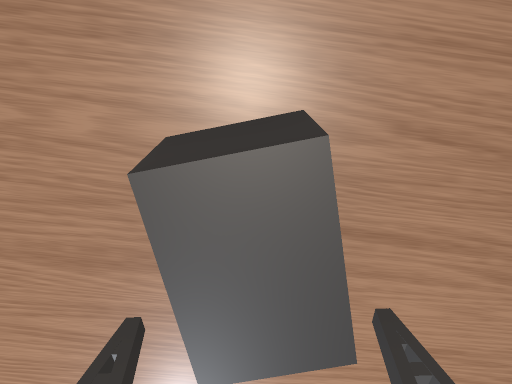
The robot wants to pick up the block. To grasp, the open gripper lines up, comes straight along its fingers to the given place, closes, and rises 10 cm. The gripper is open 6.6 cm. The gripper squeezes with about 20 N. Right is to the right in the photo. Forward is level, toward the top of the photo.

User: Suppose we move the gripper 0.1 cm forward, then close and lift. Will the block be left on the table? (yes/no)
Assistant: no

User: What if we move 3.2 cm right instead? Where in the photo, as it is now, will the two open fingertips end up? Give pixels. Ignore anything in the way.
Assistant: [255, 323] and [484, 314]
